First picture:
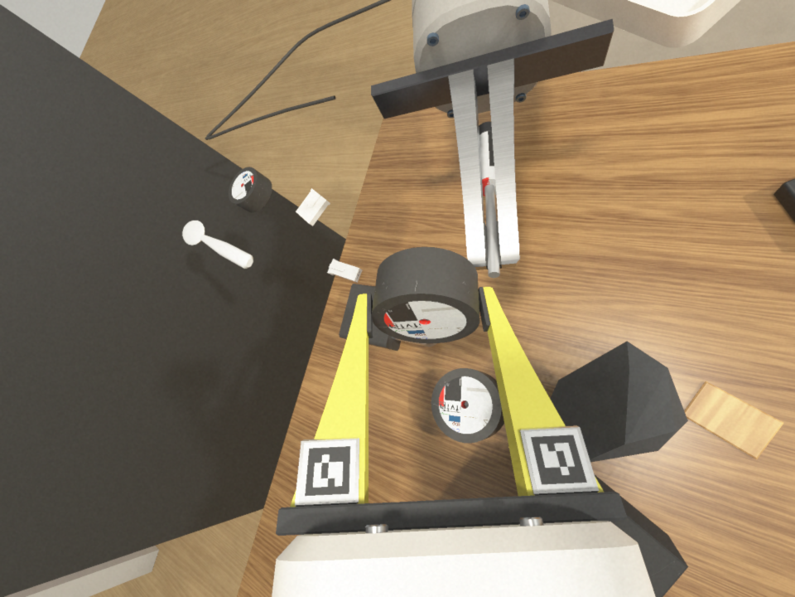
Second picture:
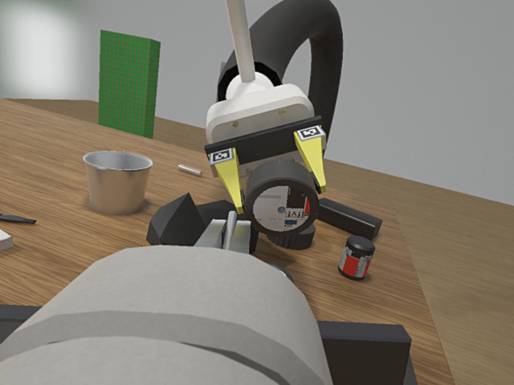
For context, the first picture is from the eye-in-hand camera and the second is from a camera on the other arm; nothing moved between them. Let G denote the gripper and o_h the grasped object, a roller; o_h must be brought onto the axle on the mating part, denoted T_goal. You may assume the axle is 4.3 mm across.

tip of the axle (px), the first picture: (494, 274)
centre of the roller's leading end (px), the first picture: (426, 277)
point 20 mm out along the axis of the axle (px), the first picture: (496, 322)
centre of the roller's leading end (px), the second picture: (281, 210)
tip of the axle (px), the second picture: (233, 214)
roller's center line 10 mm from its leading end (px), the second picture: (280, 198)
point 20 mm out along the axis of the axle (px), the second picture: (236, 193)
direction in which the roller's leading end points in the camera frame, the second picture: [-0.02, 0.56, -0.83]
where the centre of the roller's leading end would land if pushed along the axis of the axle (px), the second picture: (281, 210)
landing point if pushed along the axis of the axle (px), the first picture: (426, 275)

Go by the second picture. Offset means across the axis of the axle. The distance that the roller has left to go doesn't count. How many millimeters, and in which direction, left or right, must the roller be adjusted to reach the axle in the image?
25.3 mm, left
